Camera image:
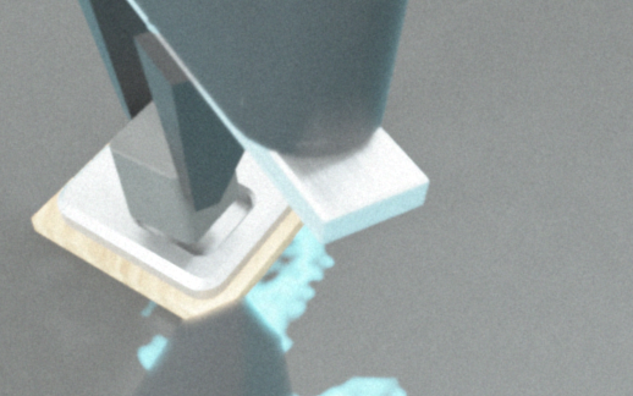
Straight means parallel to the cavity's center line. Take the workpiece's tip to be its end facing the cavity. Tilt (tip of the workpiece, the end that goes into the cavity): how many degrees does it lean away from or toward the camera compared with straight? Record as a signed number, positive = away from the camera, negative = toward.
-4°
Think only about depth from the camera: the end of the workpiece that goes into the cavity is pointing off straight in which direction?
Toward the camera
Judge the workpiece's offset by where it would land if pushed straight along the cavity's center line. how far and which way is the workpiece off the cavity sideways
2.0 mm left
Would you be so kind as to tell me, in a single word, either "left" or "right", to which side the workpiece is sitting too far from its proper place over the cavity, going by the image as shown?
left
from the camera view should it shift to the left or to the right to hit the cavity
to the right
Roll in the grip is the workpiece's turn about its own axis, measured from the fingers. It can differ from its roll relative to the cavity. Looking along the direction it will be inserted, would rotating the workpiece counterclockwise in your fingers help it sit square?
No
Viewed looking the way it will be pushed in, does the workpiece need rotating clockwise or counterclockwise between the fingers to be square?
clockwise
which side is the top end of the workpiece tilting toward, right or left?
left
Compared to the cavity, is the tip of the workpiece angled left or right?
Right.
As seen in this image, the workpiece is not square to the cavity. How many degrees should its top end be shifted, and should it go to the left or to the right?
5 degrees, to the right
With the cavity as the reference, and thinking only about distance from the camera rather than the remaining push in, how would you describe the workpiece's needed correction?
Further from the camera
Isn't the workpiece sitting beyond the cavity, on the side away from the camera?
No
